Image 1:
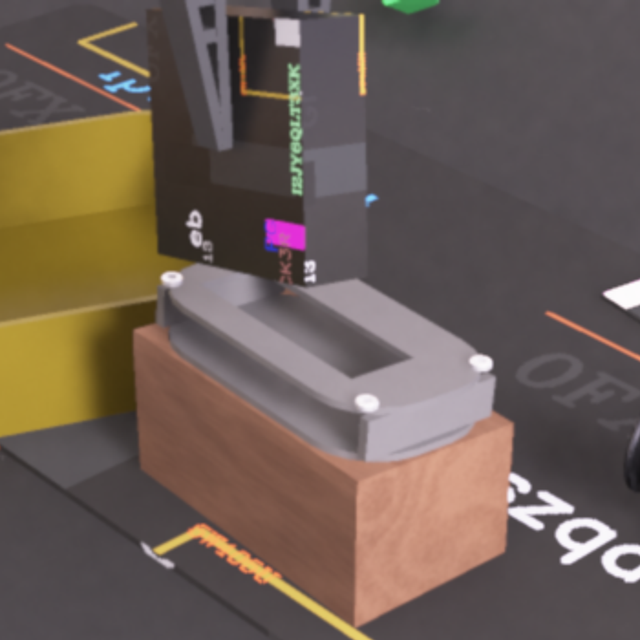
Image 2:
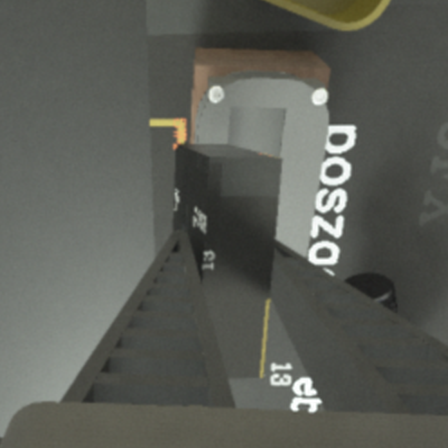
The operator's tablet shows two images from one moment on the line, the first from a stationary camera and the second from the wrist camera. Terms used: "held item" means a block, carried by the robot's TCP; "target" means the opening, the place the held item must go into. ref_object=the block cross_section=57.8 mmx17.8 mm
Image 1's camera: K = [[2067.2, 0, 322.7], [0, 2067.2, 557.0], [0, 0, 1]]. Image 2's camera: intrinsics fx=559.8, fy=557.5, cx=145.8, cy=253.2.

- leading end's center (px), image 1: (259, 265)
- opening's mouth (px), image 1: (304, 319)
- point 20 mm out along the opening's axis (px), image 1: (309, 245)
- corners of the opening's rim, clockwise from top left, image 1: (199, 283), (261, 266), (413, 357), (351, 379)
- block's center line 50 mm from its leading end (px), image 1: (252, 45)
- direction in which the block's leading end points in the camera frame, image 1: [0.02, 0.95, 0.32]
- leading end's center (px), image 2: (197, 227)
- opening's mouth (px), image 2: (249, 186)
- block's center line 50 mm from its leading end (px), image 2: (231, 265)
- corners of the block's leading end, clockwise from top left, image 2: (175, 143), (228, 144), (218, 305), (169, 305)
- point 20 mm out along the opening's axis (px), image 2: (258, 207)
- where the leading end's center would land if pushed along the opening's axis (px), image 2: (193, 201)
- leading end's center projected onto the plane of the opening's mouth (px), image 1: (254, 352)
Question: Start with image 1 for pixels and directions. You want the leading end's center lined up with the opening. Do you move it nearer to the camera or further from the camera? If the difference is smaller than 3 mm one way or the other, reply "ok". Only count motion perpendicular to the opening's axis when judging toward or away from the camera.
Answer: further
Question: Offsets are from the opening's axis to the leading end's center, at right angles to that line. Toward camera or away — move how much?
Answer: 18.7 mm away from the camera.
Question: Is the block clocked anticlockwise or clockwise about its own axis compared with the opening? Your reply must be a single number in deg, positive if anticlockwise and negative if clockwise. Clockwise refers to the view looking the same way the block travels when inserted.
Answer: -1.0
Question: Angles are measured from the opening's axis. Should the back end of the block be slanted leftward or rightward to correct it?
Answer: It should be slanted rightward.
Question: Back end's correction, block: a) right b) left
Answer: a
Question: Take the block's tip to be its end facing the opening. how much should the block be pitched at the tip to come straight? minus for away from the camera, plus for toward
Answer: -14.4°
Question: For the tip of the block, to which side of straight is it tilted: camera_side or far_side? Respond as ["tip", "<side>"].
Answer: ["tip", "camera_side"]
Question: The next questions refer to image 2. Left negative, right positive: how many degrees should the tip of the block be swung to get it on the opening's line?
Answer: 9.6°
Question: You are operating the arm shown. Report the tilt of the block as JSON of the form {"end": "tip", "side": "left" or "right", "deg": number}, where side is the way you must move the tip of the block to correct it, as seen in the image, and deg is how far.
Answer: {"end": "tip", "side": "right", "deg": 9.6}
